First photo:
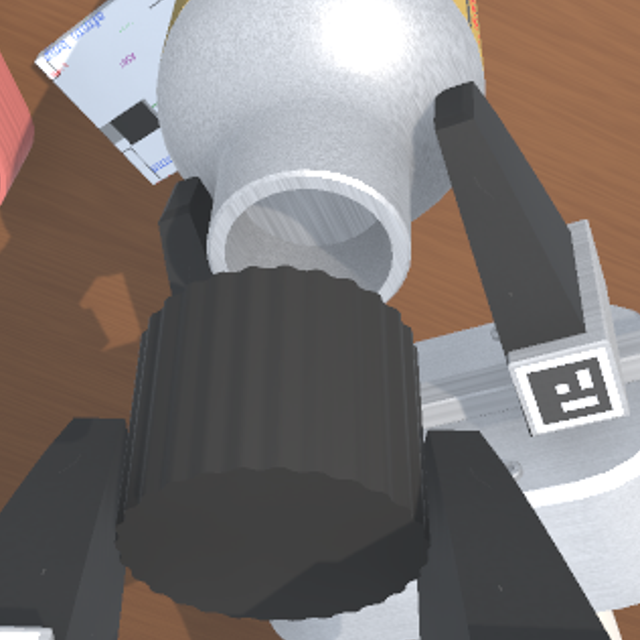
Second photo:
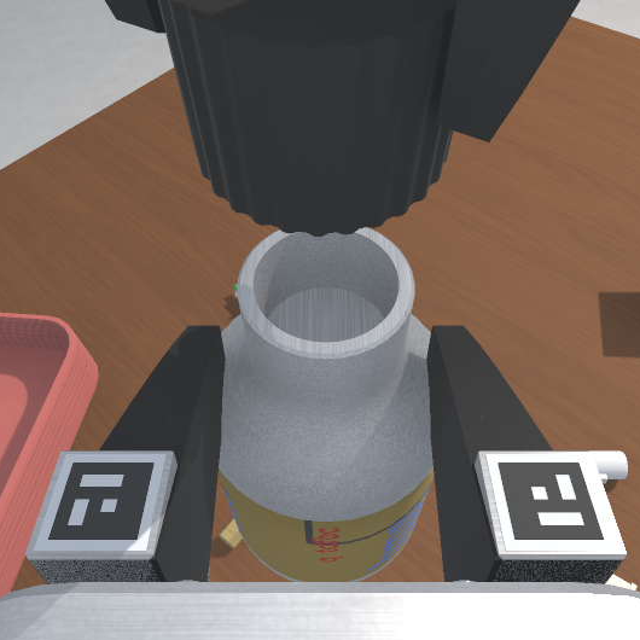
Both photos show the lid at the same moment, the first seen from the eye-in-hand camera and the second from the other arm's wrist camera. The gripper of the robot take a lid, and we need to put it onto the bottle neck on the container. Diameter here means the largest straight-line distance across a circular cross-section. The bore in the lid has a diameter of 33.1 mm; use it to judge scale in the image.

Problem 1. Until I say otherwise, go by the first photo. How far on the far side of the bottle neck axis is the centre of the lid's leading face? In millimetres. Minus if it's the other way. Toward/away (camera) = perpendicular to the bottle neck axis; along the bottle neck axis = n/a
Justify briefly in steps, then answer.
The first photo: leading end at (278,362), bottle neck at (308,257)
The second photo: leading end at (322,135), bottle neck at (326,281)
Let g be the gap along the axis, d the offset away from the first photo's camera, and s the offset to the right in the first photo
s ≈ -3.2 mm
In the first photo it looks 14.5 mm out along the axis: 0.65 g + 0.76 d + 0.01 s = 14.5
In the second photo it looks 22.1 mm out along the axis: 0.63 g - 0.7 d - 0.35 s = 22.1
Solving: g = 28.0 mm, d = -4.8 mm
Answer: -4.8

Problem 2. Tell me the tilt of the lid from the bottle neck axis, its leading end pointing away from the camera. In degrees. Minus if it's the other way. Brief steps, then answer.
If it were straight, the lid would be seen about 46° from end-on
It's seen about 51° from end-on
Its tail end leans 51 - 46 = 5° farther from the camera, so its leading end points closer to the camera
Answer: -5

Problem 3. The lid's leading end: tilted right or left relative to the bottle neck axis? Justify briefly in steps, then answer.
Leading end at (278,362)
20 mm back along its center line: (273,486)
If it were straight, that would be at (267,477)
The difference has a component of 6.9 px right
At about 7.94 px/mm, that's 6.9 / 7.94 = 0.9 mm
Its tail end leans asin(0.9 / 20) = 3° that way, so its leading end points left
Answer: left

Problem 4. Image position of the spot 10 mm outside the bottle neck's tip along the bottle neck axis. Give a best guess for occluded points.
(305,300)

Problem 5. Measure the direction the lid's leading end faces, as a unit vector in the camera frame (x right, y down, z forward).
[0.04, -0.80, 0.60]

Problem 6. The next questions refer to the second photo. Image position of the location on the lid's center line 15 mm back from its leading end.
(321,48)

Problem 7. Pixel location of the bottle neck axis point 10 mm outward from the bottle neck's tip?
(326,244)

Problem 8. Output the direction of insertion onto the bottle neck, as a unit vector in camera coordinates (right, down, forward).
[0.00, 0.57, 0.82]

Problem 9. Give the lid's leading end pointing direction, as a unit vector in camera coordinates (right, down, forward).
[0.00, 0.49, 0.87]

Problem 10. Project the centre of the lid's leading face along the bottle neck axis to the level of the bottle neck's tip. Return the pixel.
(322,257)

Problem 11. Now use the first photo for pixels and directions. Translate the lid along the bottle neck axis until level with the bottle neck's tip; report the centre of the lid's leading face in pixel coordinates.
(289,231)

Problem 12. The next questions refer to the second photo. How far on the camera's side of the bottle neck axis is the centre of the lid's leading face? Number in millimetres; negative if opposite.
-5.8

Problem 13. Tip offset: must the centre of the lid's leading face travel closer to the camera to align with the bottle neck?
yes
